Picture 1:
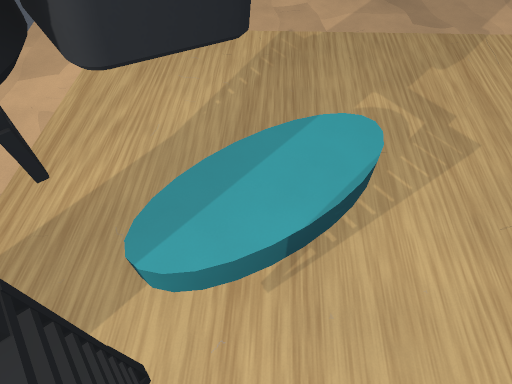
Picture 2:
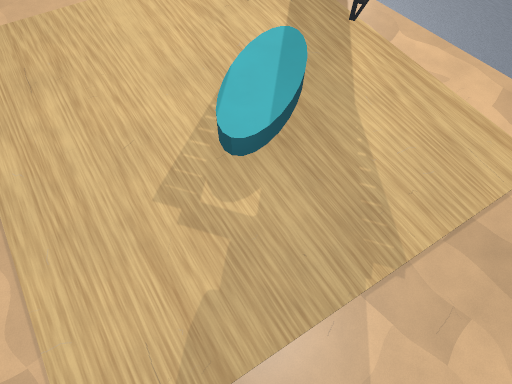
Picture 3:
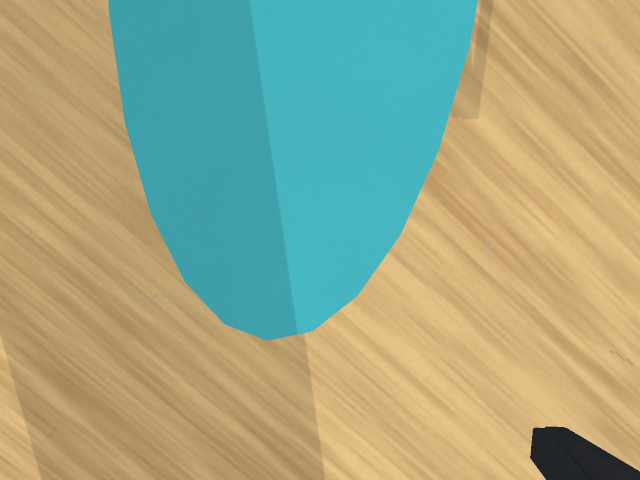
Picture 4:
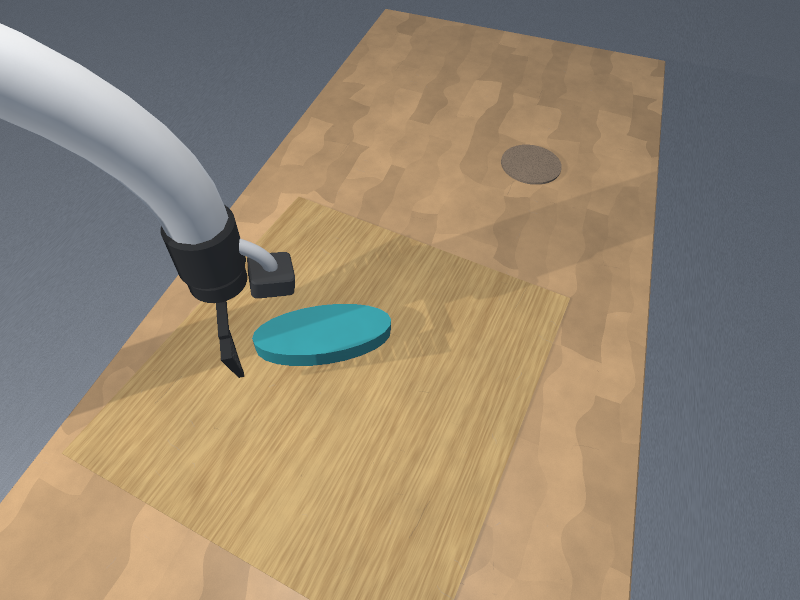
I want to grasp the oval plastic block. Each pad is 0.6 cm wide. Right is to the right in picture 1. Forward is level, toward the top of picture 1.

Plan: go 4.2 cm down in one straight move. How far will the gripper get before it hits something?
About 3.6 cm
